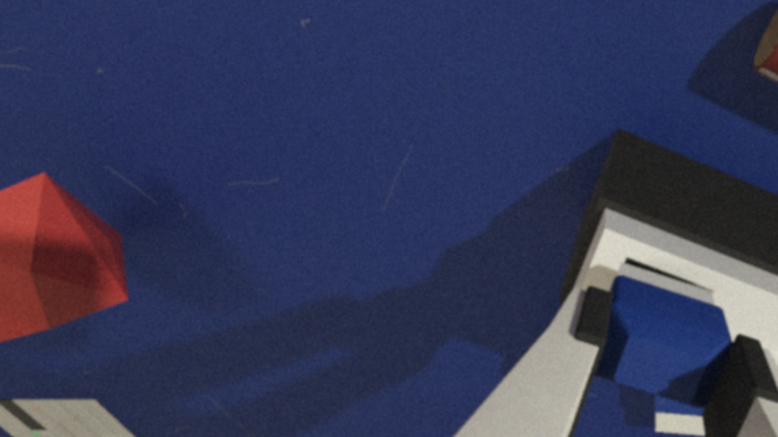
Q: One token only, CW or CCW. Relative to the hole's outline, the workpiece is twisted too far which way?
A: CCW

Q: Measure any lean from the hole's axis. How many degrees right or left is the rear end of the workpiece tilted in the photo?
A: 3° left.

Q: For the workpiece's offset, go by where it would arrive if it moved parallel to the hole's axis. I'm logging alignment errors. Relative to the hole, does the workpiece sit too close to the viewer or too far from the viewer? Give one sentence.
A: It sits too close to the viewer.

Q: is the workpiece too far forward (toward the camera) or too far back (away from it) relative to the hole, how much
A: too far forward, 2.8 mm

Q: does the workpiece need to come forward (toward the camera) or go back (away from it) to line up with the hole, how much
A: back, 2.8 mm

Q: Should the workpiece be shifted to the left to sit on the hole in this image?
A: No

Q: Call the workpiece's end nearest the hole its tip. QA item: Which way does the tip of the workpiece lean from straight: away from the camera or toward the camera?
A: The tip leans 2° away from the camera.
